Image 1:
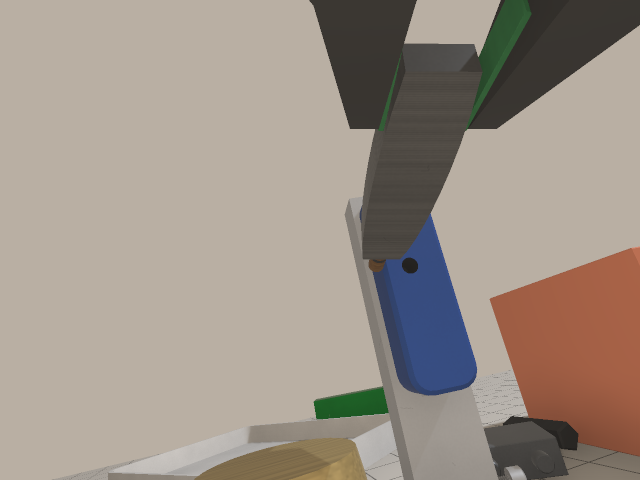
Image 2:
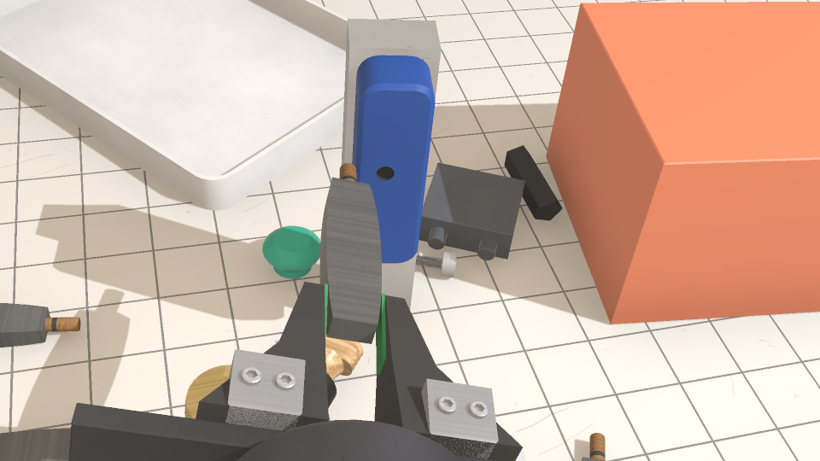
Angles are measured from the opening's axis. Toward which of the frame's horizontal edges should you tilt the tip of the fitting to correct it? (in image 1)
Toward the top edge
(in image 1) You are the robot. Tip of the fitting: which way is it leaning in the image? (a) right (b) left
a
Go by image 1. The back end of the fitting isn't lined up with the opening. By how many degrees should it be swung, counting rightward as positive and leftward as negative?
+3.4°
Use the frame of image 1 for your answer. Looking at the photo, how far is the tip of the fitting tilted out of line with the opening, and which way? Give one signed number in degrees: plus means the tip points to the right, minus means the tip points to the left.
3.4°
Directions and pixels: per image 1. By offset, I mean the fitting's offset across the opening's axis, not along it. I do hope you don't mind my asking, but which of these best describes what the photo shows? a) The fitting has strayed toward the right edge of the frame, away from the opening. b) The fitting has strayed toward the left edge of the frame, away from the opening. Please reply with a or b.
b
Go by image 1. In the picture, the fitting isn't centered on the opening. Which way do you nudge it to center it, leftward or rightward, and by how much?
Rightward, 13.4 mm
